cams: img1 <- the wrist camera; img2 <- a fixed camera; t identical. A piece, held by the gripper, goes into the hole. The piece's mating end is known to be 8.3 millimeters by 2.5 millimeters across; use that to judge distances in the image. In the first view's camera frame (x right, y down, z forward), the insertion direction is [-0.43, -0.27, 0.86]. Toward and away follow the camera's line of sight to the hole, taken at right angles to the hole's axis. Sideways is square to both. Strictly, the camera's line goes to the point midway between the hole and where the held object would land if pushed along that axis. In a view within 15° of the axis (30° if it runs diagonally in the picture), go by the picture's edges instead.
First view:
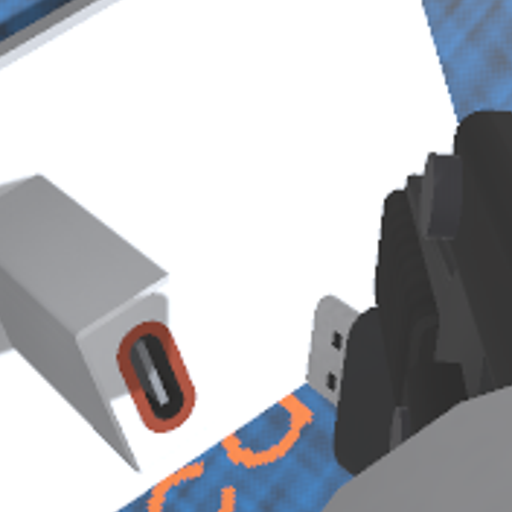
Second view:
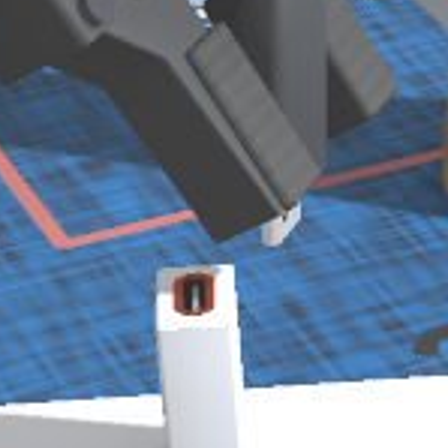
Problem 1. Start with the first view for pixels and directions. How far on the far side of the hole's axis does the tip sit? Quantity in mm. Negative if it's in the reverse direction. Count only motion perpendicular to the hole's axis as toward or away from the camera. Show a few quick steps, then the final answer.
The first view: tip at [320, 339], hole at [156, 377]
The second view: tip at [281, 230], hole at [194, 294]
Let g be the gap along the axis, d the offset away from the first view's camera, and s the offset downward in the first view
s ≈ -10.8 mm
In the first view it looks 7.9 mm out along the axis: 0.64 g + 0.77 d + 0.05 s = 7.9
In the second view it looks 7.1 mm out along the axis: 0.87 g - 0.45 d - 0.17 s = 7.1
Solving: g = 8.2 mm, d = 4.1 mm
=> 4.1
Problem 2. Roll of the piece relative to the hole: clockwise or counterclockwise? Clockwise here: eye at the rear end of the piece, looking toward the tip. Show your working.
Across its tip, its midline runs from [314, 384] to [326, 293]
Matched to the hole, that would run from [331, 375] to [308, 302]
So it's rolled about 25° clockwise
=> Clockwise
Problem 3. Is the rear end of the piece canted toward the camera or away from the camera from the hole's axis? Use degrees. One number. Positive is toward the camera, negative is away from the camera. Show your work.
If it were straight, the piece would be seen about 43° from end-on
It's seen about 49° from end-on
Its rear end leans 49 - 43 = 6° away from the camera, so its tip points toward the camera
=> -6
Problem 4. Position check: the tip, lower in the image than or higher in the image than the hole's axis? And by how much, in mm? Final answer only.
10.8 mm higher
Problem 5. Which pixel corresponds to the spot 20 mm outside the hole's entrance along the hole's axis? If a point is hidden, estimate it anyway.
[288, 495]
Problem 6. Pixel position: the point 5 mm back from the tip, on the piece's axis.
[360, 367]
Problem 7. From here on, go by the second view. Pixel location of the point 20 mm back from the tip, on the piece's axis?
[280, 94]
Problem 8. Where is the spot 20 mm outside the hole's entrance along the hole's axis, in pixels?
[181, 154]
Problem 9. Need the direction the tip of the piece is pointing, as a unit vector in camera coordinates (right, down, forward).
[-0.04, 0.84, 0.55]
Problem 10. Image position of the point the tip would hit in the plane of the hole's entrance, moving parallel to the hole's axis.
[285, 286]
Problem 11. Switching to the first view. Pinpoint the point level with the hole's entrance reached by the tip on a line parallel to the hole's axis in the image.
[266, 300]
